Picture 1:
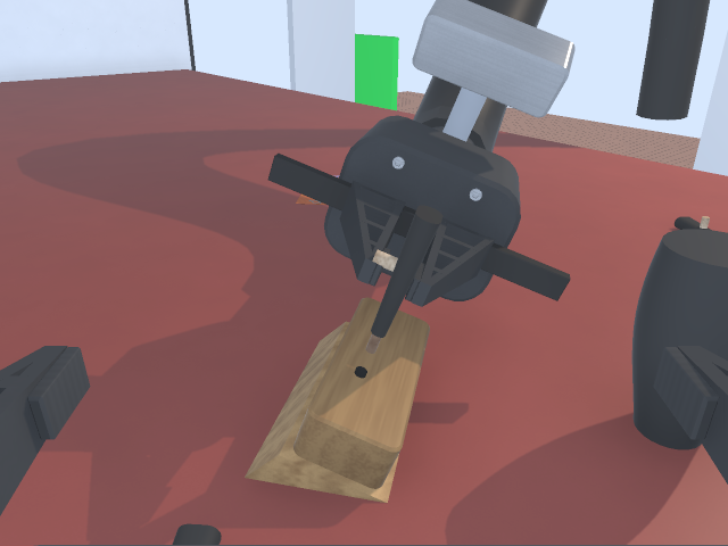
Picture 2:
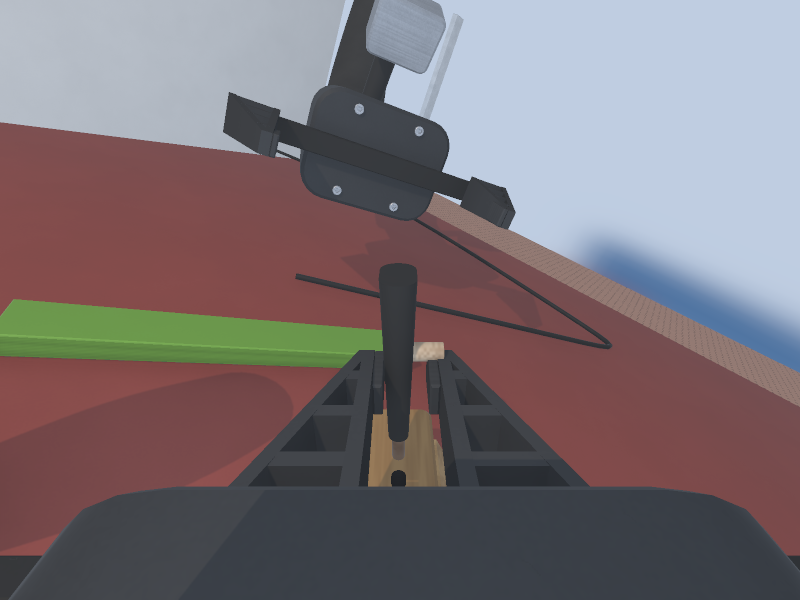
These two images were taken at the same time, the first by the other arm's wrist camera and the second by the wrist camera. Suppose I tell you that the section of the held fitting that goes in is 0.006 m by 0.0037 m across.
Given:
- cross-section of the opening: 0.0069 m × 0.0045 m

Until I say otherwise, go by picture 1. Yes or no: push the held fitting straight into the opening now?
Yes. It's lined up and straight, so slide it straight in.
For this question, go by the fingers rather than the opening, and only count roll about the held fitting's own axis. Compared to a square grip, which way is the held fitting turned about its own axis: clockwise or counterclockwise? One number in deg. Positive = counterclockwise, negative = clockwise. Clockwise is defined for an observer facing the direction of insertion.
0
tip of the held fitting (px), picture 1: (371, 348)
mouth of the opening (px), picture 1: (360, 372)
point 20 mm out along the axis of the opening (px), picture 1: (379, 330)
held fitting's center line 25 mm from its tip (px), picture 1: (395, 293)
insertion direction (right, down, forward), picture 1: [-0.33, 0.82, 0.46]
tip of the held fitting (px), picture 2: (398, 452)
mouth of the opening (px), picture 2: (398, 479)
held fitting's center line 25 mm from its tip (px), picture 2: (398, 383)
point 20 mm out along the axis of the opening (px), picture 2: (398, 430)
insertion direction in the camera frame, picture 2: [0.00, 0.89, 0.45]
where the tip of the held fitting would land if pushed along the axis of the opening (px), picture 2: (398, 479)
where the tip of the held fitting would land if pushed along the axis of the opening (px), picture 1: (360, 372)
